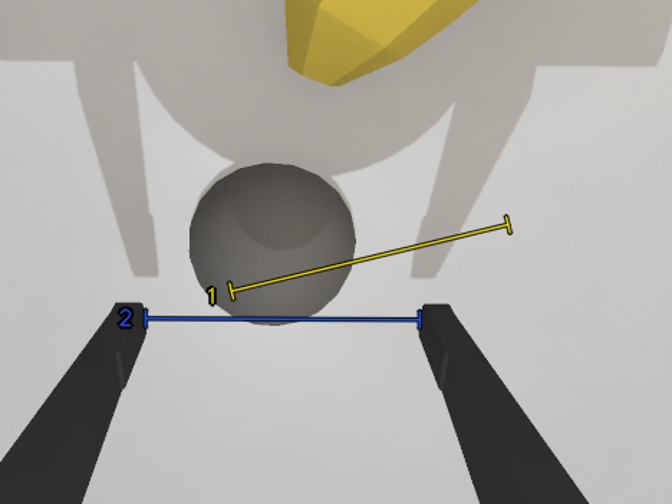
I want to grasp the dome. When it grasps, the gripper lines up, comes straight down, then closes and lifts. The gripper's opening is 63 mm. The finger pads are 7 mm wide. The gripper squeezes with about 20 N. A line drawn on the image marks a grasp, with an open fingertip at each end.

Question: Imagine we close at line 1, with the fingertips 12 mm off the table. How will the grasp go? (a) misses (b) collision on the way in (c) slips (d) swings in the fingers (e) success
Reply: b
